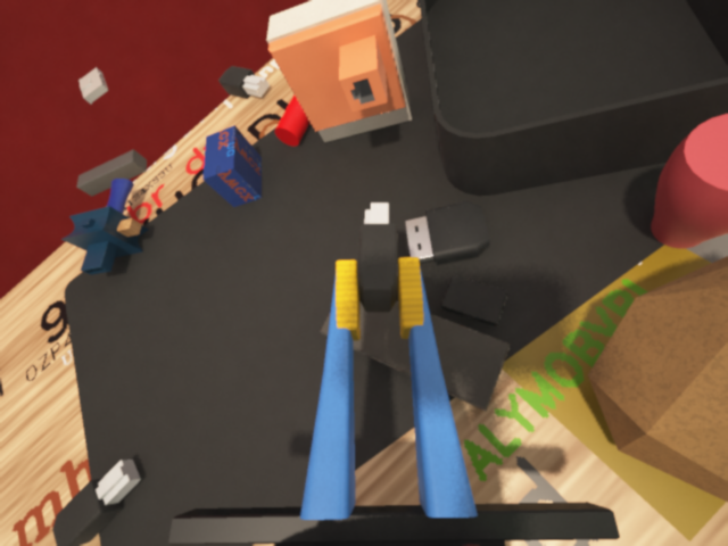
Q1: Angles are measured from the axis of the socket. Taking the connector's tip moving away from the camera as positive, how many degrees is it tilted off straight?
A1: 17°
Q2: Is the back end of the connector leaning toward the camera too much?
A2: Yes
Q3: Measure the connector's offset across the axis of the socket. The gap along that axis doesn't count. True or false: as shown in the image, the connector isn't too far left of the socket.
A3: True
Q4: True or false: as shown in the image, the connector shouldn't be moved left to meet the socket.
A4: False
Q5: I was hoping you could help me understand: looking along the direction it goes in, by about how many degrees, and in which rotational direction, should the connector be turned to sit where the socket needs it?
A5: 15° counterclockwise
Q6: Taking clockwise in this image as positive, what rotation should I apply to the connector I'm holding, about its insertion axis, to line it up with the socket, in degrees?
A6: -15°
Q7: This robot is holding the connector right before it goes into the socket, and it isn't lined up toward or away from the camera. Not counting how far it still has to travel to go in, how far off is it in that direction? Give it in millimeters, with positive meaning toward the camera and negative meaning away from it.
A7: -4.2 mm
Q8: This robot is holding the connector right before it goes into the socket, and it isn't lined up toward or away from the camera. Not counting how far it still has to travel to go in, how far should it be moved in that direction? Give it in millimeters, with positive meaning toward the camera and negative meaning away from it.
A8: +4.2 mm
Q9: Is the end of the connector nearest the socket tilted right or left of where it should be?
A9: right
